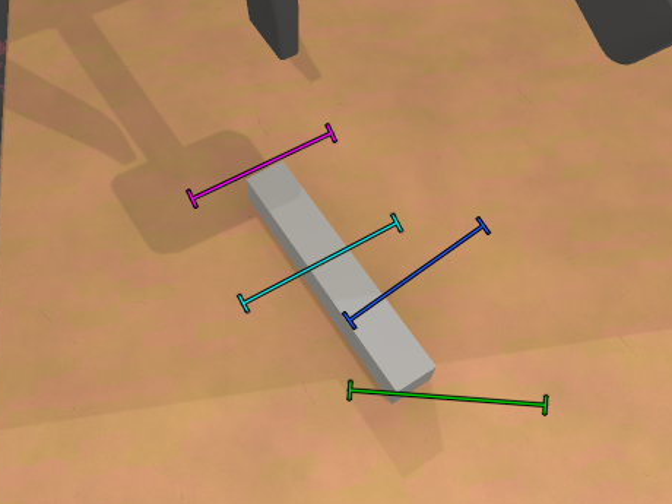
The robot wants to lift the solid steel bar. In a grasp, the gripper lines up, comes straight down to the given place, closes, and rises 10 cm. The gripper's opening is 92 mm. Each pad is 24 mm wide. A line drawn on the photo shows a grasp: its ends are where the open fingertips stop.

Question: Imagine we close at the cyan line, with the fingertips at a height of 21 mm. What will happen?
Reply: The fingers miss it, and close on air.
